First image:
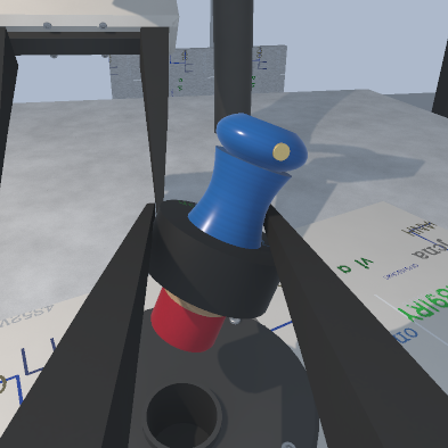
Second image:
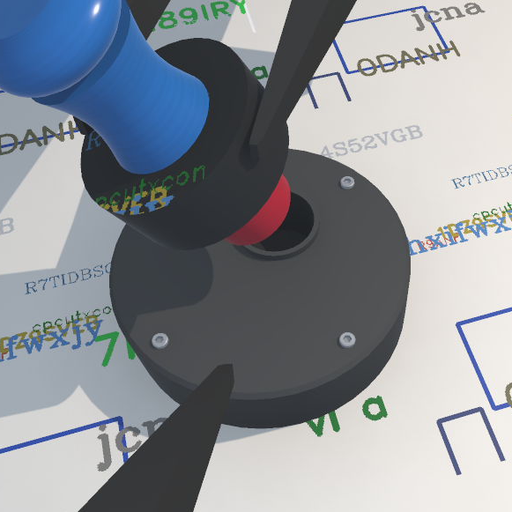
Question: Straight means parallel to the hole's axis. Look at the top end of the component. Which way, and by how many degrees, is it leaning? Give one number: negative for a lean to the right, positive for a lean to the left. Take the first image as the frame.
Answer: -22°

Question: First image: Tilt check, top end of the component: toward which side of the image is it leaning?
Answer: Right

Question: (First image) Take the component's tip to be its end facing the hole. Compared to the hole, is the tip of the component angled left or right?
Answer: Left.

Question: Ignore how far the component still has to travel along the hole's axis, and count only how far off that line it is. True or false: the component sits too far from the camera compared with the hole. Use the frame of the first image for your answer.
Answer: True

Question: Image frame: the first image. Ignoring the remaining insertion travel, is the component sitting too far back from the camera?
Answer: Yes.

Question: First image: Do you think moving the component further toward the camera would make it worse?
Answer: No

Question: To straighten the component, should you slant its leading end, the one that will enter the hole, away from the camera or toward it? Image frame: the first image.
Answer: away

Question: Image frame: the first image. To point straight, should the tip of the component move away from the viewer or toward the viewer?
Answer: away

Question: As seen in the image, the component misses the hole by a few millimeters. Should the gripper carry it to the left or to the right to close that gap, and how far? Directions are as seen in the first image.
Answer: To the left, 1 mm

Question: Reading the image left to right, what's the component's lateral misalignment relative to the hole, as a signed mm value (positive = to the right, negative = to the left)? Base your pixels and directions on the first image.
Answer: +1 mm
